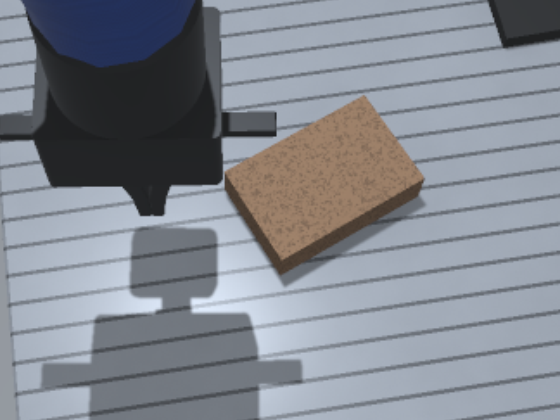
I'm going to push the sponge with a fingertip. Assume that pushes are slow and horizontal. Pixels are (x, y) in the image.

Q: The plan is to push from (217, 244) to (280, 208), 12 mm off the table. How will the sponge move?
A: It slides along with almost no turn.

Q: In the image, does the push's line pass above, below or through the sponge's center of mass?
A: Through it

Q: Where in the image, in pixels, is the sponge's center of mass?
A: (322, 184)

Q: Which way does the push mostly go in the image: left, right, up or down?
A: right
